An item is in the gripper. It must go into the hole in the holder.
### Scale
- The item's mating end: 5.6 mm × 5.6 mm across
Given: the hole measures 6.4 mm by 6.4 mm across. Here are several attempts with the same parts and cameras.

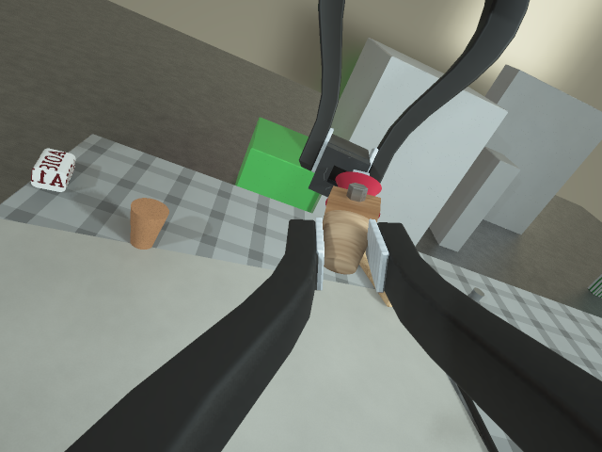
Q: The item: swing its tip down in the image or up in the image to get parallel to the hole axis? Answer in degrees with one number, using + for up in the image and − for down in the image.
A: -3
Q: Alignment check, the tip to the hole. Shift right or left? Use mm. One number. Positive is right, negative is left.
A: -7.3
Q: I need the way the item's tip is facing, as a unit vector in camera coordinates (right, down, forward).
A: [0.20, -0.39, 0.90]

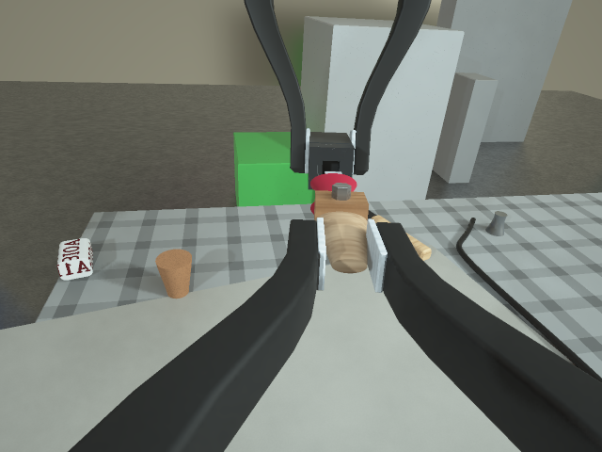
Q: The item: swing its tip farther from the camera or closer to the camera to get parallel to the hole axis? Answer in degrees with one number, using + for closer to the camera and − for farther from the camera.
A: 0
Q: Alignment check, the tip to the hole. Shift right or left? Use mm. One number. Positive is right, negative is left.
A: 0.0
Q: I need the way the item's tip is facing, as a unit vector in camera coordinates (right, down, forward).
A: [0.02, -0.39, 0.92]

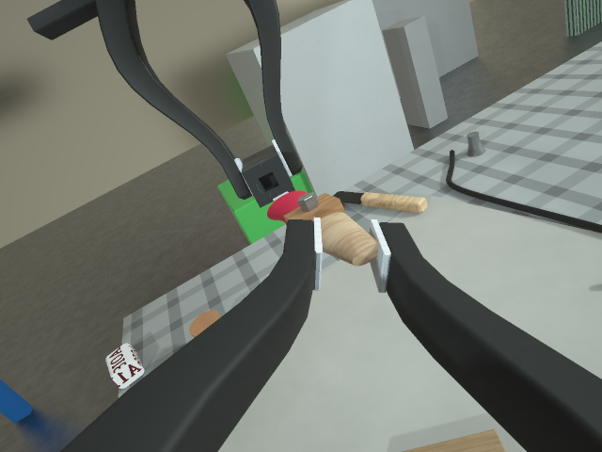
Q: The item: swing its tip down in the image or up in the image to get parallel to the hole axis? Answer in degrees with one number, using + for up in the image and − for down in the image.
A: 5
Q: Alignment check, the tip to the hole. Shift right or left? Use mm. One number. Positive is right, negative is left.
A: -3.8
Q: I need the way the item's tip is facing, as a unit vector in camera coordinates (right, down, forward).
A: [-0.32, -0.22, 0.92]

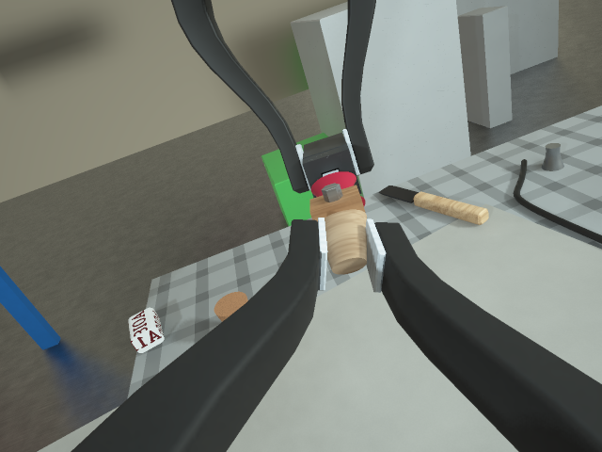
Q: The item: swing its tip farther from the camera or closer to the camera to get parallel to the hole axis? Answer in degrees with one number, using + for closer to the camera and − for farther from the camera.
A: 0
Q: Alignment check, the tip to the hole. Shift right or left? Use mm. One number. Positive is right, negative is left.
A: 0.0
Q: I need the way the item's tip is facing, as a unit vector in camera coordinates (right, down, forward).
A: [0.02, -0.39, 0.92]

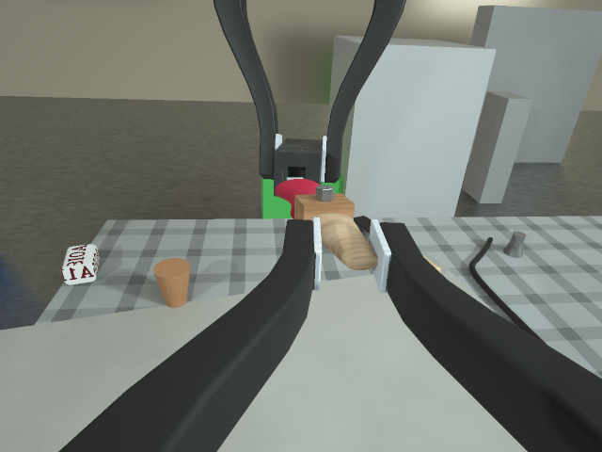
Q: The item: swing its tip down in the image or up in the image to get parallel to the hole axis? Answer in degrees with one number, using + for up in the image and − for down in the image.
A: 0
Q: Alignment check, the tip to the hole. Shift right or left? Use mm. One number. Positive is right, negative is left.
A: 0.1
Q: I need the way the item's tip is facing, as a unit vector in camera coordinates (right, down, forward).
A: [-0.24, -0.34, 0.91]

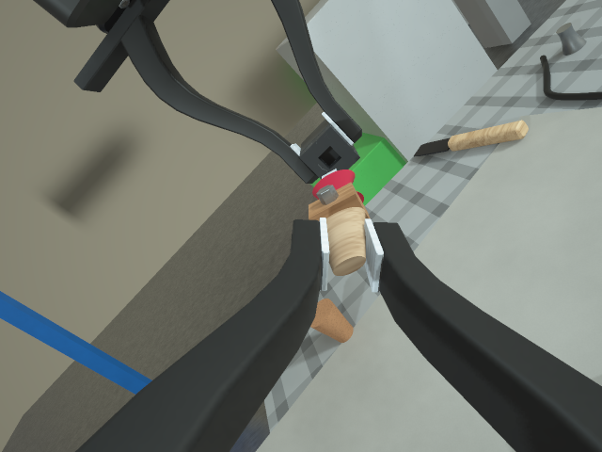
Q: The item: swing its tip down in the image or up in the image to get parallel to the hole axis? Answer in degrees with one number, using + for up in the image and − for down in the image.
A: -2
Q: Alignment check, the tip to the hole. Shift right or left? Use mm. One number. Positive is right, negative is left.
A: -0.3
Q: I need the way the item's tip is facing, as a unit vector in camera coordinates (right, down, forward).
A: [0.02, -0.39, 0.92]

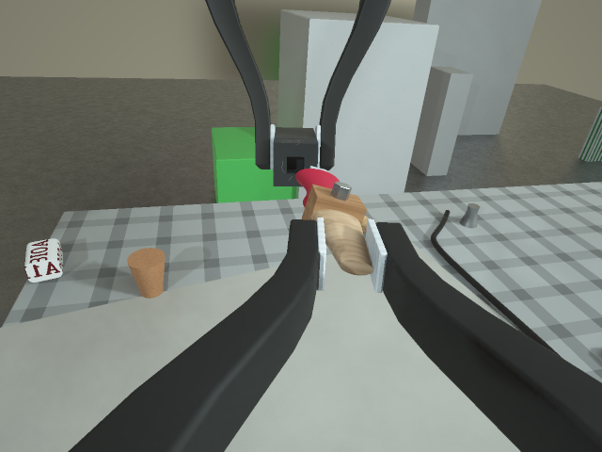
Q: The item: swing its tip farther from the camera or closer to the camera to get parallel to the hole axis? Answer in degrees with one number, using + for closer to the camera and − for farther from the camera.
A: -2
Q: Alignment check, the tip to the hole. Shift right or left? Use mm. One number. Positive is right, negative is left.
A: -6.7
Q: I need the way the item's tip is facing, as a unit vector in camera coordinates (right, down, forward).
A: [-0.10, -0.41, 0.90]

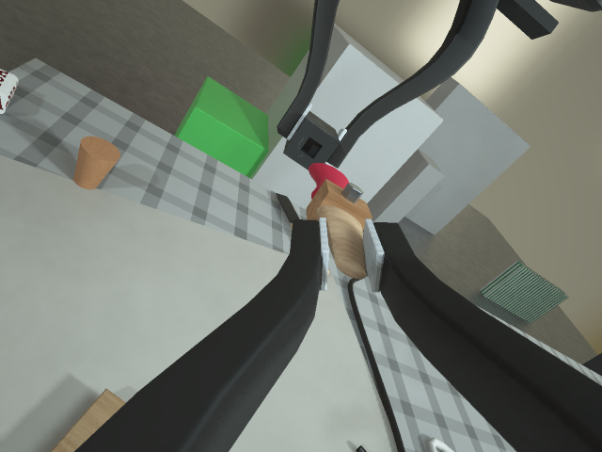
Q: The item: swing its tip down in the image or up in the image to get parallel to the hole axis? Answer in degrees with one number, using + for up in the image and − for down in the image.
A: -3
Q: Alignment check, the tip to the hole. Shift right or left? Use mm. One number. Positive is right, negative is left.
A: -5.6
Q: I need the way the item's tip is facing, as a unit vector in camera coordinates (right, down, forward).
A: [-0.01, -0.44, 0.90]
